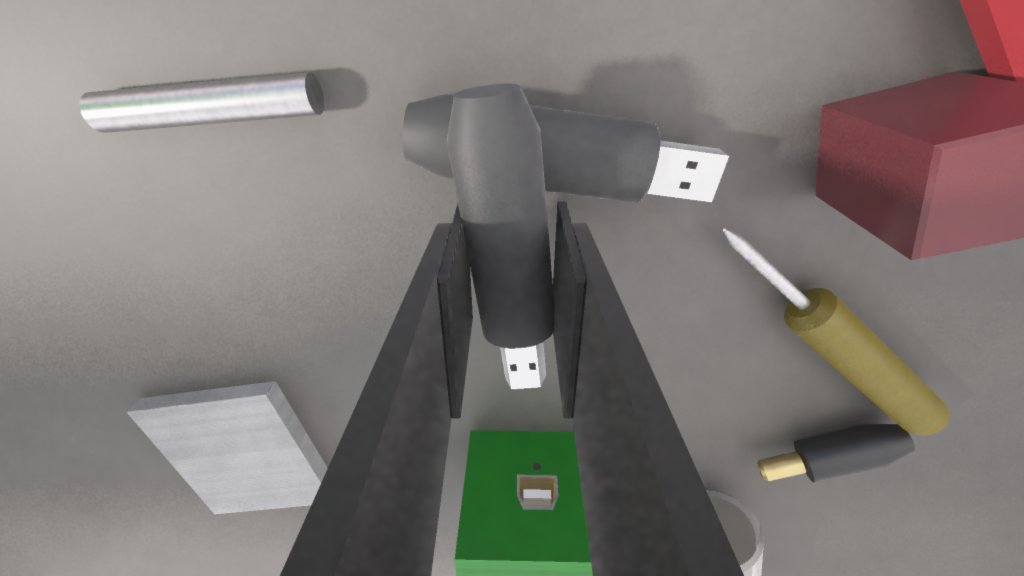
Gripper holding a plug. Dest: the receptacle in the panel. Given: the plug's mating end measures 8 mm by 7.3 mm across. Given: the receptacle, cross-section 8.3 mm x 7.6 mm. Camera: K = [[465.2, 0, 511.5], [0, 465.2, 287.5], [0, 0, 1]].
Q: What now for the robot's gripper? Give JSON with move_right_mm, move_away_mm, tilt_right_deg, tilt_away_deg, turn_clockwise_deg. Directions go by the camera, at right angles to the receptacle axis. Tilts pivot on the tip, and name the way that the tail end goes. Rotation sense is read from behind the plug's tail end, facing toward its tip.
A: {"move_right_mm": 3.3, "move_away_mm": -1.7, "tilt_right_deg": 6, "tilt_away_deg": 2, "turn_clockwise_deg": 0}
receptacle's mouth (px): (537, 491)
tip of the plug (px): (525, 375)
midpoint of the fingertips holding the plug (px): (511, 263)
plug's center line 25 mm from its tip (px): (511, 267)
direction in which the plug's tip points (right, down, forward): [0.11, 0.83, 0.55]
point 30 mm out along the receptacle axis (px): (541, 398)
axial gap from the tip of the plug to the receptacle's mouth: 34.4 mm
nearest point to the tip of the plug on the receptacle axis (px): (542, 382)
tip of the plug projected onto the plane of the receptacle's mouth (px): (523, 484)
